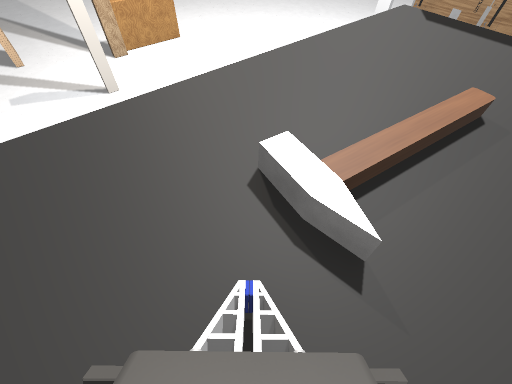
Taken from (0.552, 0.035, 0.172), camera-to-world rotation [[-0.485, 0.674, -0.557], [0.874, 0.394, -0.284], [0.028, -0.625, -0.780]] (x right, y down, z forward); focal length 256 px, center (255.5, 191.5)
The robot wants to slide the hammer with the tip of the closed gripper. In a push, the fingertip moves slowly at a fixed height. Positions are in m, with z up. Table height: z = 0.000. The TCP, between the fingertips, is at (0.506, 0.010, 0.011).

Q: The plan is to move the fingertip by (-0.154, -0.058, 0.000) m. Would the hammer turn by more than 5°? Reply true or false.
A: true
